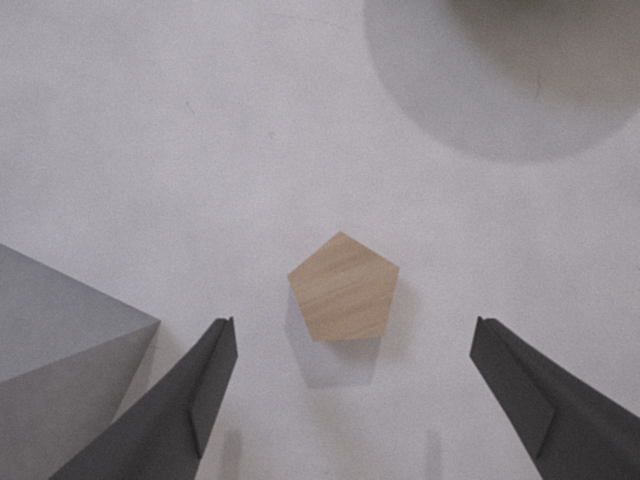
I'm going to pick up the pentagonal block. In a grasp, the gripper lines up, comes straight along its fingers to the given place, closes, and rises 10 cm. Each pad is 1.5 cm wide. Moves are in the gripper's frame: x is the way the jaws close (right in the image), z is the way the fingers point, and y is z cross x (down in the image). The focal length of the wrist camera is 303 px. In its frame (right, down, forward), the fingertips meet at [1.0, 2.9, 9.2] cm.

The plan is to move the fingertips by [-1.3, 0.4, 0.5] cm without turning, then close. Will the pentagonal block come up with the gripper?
No

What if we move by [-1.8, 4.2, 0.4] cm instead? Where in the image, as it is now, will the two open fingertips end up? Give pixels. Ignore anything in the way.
[203, 421] and [398, 421]

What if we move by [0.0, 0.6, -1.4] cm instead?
[224, 390] and [493, 390]

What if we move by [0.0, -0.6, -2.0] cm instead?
[210, 372] and [518, 372]

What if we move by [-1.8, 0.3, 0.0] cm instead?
[180, 343] and [414, 343]

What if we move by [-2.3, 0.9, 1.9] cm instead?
[191, 322] and [383, 322]

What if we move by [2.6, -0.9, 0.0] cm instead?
[322, 311] and [568, 311]

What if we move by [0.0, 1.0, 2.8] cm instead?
[256, 310] and [436, 310]

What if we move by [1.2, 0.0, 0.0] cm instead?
[274, 336] and [511, 336]
